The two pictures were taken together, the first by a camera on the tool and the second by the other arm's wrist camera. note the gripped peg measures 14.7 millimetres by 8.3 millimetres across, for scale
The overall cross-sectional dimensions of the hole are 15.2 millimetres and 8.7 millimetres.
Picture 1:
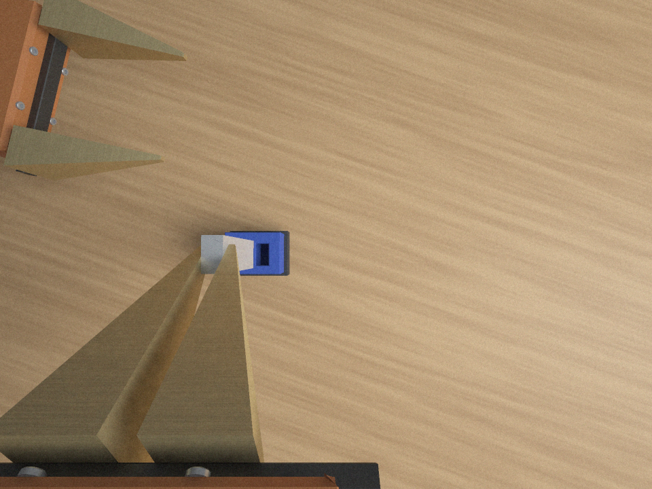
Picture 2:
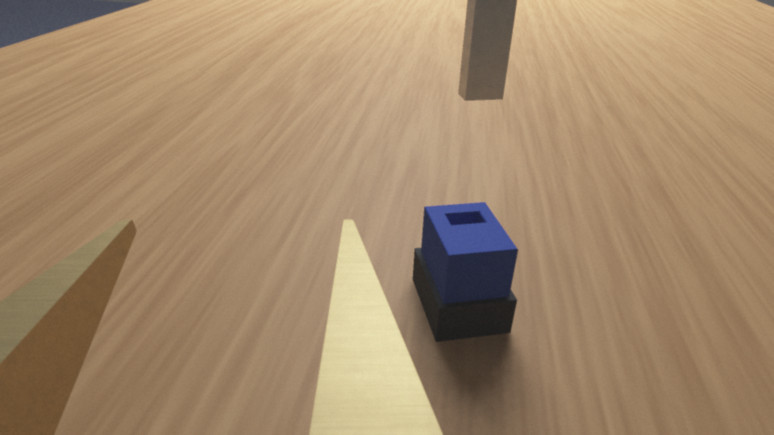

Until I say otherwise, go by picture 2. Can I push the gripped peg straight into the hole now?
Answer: Yes. It's lined up and straight, so slide it straight in.
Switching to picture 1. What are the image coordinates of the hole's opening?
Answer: [262, 254]
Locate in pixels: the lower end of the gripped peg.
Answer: [245, 254]
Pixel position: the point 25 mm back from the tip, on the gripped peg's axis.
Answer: [234, 254]
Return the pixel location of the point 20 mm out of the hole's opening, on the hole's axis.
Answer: [256, 254]
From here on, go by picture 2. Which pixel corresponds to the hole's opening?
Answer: [465, 217]
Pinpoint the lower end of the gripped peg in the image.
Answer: [480, 96]
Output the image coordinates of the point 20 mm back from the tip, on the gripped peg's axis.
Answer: [486, 41]
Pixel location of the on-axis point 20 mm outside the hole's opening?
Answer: [470, 176]
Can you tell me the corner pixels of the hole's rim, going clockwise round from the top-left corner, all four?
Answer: [445, 214], [479, 211], [486, 221], [451, 224]
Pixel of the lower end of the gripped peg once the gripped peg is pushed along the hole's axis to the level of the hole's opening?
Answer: [465, 217]
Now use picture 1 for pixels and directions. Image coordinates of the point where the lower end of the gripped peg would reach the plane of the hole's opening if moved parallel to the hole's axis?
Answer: [262, 254]
